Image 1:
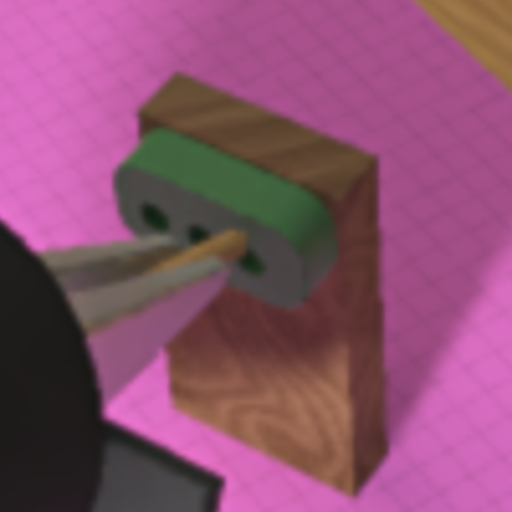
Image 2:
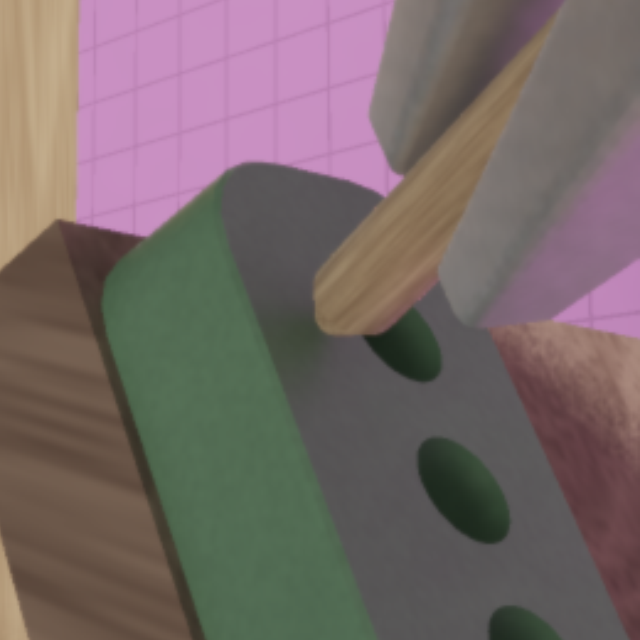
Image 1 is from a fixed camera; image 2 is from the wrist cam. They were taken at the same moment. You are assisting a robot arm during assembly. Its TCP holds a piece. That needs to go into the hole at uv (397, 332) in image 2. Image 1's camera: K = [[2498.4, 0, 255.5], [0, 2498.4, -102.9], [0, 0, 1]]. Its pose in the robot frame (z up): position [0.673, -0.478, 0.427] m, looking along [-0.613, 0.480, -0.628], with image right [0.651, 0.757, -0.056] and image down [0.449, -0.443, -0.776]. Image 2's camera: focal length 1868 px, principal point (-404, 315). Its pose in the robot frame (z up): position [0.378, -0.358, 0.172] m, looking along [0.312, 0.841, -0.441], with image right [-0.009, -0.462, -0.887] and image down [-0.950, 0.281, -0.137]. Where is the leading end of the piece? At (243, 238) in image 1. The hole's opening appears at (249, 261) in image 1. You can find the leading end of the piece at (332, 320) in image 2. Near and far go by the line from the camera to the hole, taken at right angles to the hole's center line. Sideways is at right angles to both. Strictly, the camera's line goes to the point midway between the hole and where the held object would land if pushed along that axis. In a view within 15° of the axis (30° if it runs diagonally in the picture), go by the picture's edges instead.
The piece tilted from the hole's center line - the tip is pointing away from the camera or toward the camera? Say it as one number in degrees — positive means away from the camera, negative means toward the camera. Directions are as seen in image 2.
21

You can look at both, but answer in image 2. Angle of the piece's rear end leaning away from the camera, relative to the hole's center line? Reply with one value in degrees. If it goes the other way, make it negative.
-21

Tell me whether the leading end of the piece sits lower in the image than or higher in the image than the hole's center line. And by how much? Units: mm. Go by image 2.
Higher, 2.9 mm

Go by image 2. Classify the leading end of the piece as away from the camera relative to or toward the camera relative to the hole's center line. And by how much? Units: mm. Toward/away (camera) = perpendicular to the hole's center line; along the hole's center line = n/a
Toward, 5.8 mm

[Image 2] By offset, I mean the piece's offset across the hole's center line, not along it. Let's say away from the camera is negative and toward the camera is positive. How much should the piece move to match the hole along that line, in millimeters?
-5.8 mm
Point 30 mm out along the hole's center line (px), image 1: (157, 366)
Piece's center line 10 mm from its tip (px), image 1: (210, 255)
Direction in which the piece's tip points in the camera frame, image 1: [0.61, -0.20, 0.77]
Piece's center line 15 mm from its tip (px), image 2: (458, 192)
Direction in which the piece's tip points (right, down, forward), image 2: [-0.11, 0.46, 0.88]
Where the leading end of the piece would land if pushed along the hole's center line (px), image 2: (326, 324)
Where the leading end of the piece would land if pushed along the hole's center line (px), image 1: (245, 237)
